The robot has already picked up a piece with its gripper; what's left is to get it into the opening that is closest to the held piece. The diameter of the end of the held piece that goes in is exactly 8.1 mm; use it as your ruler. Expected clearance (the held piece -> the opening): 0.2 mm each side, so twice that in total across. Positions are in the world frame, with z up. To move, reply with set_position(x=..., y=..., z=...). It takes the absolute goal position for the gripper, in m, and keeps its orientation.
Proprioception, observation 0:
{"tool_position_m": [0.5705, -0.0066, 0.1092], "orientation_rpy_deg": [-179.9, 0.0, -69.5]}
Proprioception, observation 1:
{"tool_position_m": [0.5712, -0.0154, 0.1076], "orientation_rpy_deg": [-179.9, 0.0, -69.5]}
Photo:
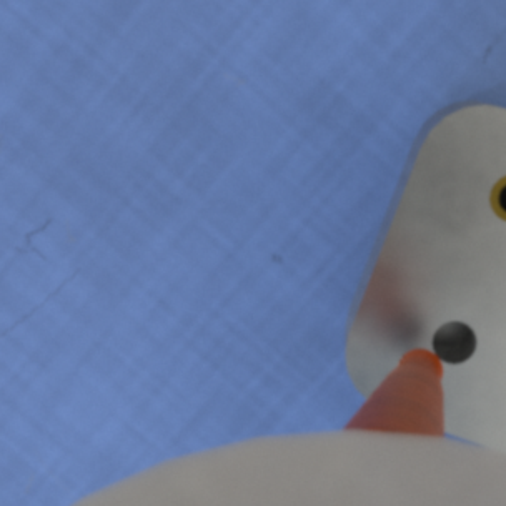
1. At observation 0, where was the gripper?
[0.5705, -0.0066, 0.1092]
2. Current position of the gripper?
[0.5712, -0.0154, 0.1076]
